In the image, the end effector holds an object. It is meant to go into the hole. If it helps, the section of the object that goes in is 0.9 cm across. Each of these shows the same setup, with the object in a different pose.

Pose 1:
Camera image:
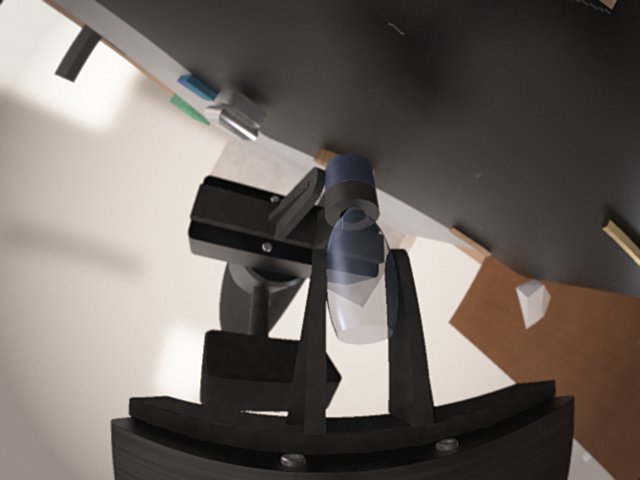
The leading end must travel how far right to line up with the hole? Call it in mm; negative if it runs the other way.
-1
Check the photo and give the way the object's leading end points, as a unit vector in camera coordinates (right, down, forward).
[0.03, -0.74, 0.67]

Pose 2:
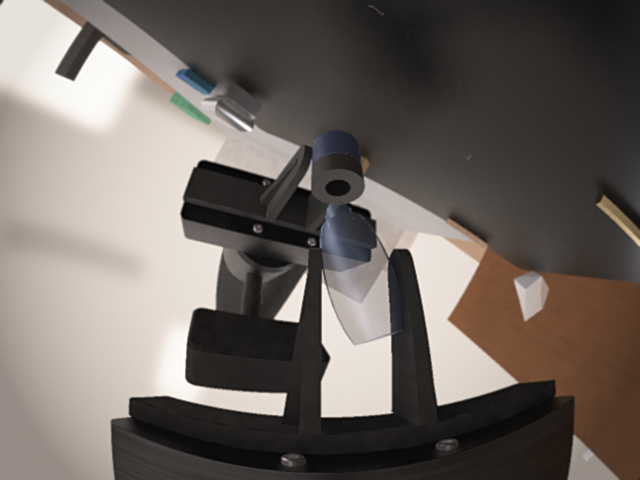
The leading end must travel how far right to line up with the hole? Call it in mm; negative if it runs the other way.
1
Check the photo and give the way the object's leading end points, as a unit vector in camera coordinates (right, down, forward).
[-0.23, -0.85, 0.48]

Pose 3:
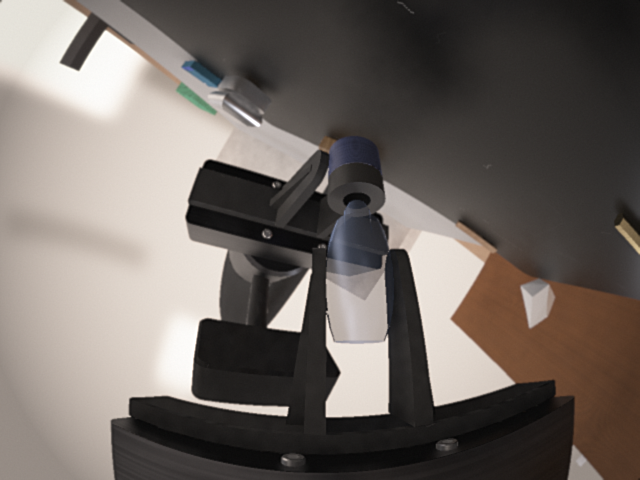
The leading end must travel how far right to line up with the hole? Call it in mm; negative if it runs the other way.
0
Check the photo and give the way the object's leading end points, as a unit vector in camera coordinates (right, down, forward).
[0.05, -0.89, 0.46]

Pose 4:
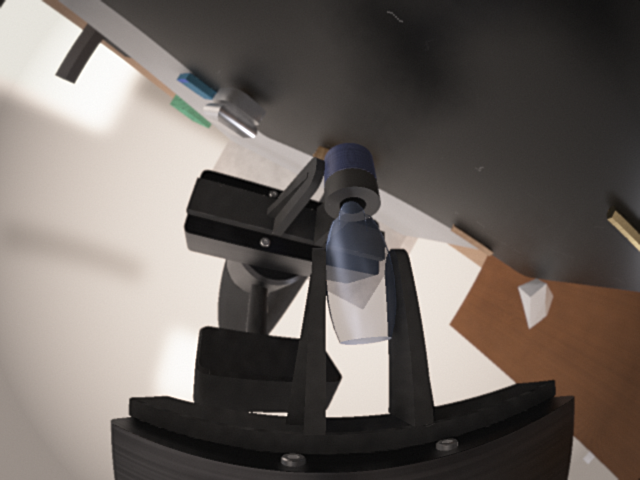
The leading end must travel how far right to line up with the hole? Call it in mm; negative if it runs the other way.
1
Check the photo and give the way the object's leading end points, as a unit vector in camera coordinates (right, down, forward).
[-0.03, -0.85, 0.52]

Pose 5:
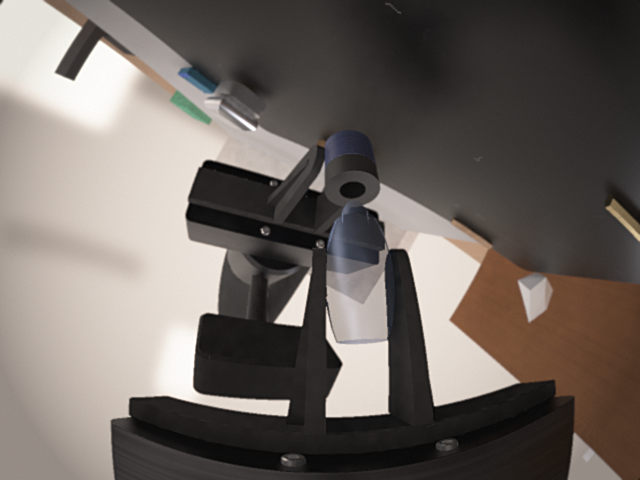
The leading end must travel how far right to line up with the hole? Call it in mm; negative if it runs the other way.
0
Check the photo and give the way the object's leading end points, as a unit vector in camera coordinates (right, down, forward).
[0.01, -0.87, 0.49]

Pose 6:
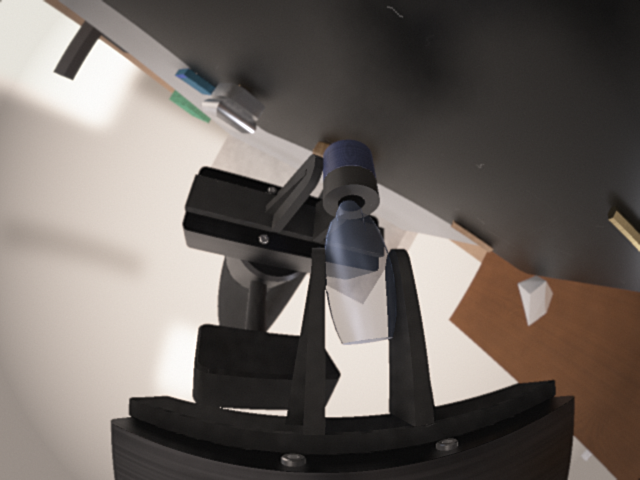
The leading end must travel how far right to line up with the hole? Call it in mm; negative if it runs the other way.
1
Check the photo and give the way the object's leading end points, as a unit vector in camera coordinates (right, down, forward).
[-0.07, -0.87, 0.48]

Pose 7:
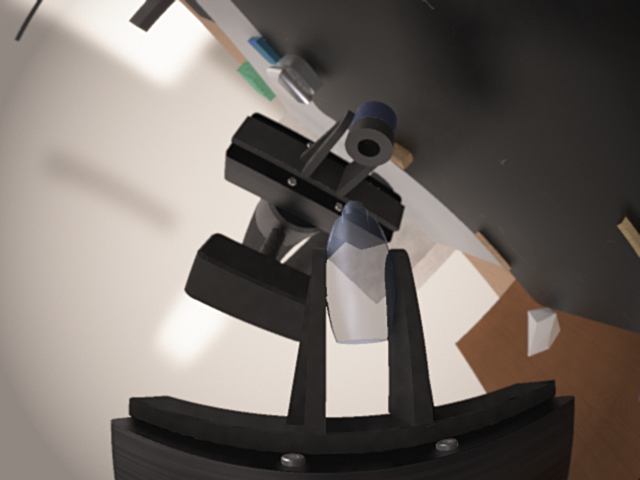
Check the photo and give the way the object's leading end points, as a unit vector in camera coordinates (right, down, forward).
[0.01, -0.87, 0.49]

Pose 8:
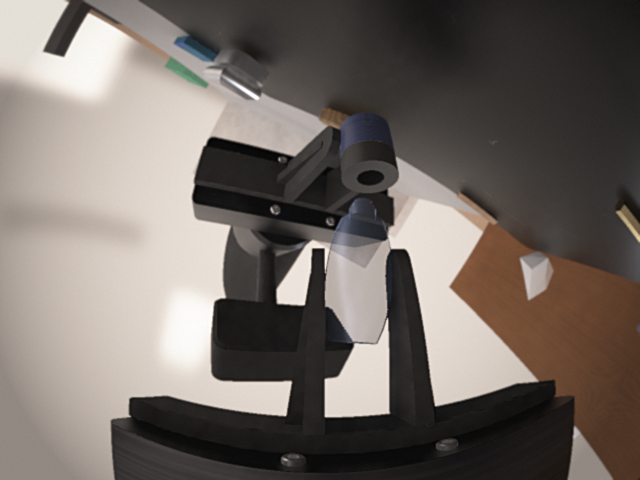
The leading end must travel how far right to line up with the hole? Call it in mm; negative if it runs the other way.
3
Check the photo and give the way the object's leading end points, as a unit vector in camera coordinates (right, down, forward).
[0.11, -0.93, 0.35]
